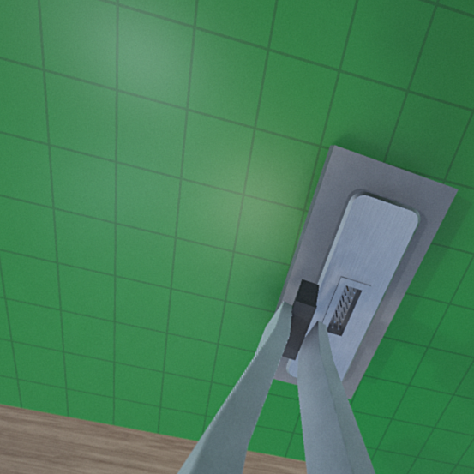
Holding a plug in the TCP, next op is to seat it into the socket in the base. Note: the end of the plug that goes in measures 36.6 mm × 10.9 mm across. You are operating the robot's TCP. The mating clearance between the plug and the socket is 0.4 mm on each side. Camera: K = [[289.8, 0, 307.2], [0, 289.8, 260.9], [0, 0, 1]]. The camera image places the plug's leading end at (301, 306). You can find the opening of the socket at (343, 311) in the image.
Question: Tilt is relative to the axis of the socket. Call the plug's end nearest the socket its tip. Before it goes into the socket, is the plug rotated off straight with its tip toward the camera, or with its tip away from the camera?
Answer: It's rotated with its tip toward the camera.

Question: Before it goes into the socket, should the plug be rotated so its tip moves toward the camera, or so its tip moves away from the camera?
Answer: It should be rotated so its tip moves away from the camera.

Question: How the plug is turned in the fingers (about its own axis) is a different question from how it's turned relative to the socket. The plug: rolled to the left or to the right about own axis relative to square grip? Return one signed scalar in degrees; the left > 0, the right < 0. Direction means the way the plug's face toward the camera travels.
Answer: 15

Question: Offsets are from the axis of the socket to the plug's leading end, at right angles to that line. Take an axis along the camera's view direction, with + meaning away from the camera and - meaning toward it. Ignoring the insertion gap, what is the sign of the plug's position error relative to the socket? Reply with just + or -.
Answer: -

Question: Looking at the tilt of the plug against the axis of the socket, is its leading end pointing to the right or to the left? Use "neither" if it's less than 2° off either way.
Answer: Right
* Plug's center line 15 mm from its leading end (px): (298, 320)
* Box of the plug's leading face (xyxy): [285, 278, 319, 331]
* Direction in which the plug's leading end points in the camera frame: [0.11, -0.41, 0.90]
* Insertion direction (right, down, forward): [0.02, -0.37, 0.93]
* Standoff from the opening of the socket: 11.2 mm
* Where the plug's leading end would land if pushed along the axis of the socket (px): (302, 297)
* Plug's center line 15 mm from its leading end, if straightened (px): (300, 319)
